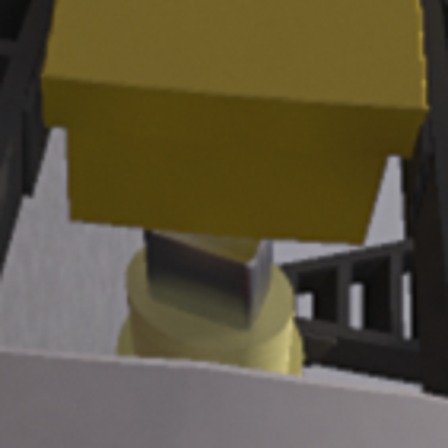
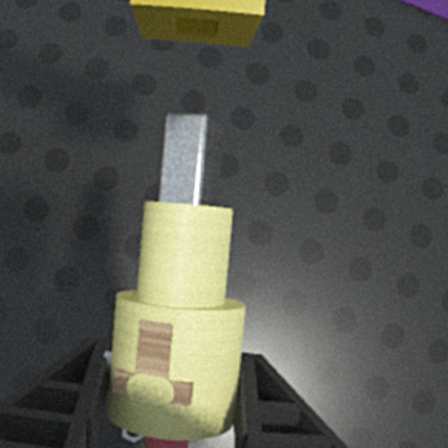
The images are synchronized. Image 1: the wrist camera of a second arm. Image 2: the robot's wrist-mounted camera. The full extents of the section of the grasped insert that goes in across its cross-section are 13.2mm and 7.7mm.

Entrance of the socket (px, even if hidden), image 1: [223, 141]
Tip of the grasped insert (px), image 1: [209, 220]
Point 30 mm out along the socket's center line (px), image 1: [205, 288]
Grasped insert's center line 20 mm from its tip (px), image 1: [209, 306]
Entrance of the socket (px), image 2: [196, 27]
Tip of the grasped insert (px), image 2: [196, 119]
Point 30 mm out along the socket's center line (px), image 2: [182, 188]
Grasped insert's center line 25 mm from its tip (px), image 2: [185, 255]
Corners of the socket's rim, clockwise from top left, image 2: [173, 16], [220, 20], [217, 37], [175, 33]
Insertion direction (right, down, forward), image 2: [0.09, -1.00, -0.02]
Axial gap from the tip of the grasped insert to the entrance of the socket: 17 mm
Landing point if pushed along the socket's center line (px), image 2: [204, 28]
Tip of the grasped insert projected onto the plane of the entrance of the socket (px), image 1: [219, 129]
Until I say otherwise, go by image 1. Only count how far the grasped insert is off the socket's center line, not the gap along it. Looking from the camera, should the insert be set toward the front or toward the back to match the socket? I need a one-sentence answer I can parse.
It should be set toward the front.
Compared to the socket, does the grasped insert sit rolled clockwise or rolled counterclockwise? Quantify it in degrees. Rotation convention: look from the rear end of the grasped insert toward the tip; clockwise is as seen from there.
18° counterclockwise
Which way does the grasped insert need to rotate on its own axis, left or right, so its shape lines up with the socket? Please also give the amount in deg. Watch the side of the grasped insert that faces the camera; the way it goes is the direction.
18° right
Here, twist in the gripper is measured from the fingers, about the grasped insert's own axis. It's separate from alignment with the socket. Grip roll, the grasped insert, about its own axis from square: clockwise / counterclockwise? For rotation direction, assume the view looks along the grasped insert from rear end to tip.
Counterclockwise
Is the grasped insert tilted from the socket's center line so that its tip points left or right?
Left
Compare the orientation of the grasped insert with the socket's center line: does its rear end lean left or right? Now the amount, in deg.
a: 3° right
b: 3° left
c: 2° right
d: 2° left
a
